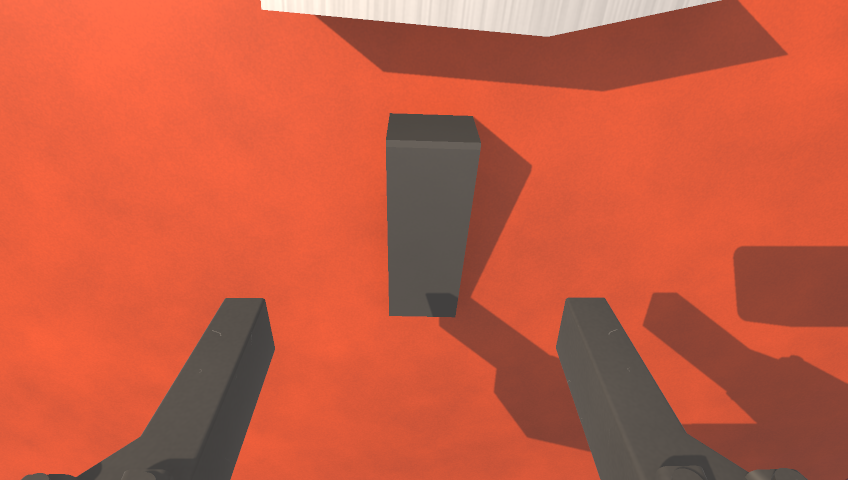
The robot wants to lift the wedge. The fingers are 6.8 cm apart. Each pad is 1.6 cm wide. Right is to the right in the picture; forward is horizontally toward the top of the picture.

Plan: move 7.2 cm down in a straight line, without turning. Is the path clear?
No
